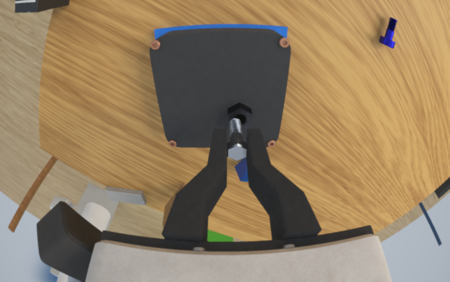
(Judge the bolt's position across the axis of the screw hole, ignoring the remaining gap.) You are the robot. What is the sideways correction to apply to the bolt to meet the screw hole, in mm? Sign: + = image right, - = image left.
+3 mm
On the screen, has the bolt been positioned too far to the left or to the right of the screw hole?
It has been positioned too far to the left.
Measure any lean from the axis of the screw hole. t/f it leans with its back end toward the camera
false
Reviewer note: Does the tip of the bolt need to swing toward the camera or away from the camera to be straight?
The tip needs to swing 3° away from the camera.
